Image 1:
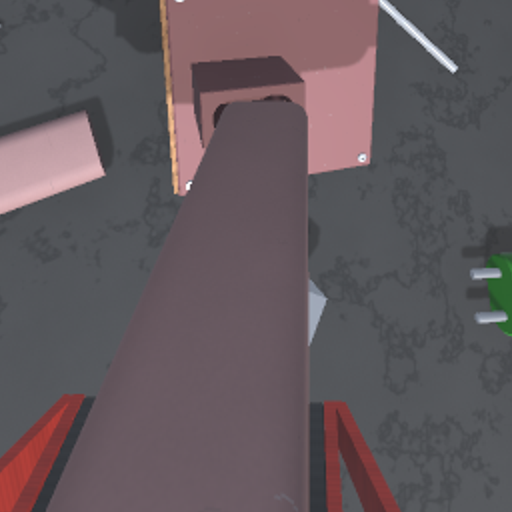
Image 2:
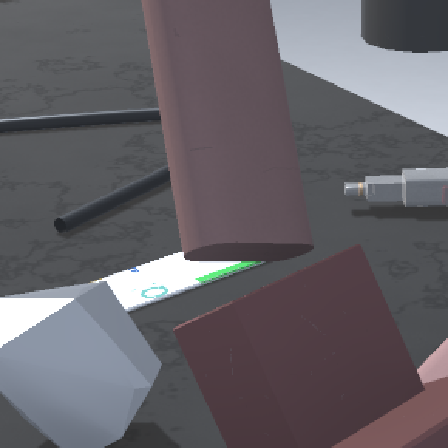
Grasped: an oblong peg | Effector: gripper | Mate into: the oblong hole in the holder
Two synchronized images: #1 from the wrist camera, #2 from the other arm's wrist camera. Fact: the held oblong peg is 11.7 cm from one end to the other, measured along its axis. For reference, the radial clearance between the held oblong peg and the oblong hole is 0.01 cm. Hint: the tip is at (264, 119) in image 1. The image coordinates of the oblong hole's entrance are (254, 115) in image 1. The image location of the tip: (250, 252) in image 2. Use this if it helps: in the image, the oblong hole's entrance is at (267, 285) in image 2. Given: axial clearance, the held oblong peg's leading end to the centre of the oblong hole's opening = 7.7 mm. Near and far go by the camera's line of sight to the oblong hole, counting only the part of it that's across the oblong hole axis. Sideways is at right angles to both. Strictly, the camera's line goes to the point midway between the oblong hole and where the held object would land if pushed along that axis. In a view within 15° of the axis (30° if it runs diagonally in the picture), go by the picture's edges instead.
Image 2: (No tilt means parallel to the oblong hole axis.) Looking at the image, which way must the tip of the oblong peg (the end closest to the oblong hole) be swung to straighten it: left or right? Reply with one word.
right
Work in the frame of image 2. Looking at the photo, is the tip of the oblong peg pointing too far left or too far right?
It's pointing too far left.
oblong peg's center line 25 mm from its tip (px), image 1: (257, 154)
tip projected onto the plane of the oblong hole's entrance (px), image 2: (265, 285)
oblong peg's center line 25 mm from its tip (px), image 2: (230, 138)
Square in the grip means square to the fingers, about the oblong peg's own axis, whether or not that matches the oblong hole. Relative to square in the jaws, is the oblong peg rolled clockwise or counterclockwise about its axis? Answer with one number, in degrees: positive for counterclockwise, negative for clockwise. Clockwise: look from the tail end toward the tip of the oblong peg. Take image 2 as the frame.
0.0
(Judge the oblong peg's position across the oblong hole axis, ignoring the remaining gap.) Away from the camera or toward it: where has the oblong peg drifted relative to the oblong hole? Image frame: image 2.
Toward it
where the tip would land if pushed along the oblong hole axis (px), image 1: (259, 111)
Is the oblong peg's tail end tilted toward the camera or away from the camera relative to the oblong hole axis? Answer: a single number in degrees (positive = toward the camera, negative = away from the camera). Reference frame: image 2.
-12.1
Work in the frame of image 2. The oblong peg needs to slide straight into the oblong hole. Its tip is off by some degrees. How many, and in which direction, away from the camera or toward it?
12.1 degrees, toward the camera.
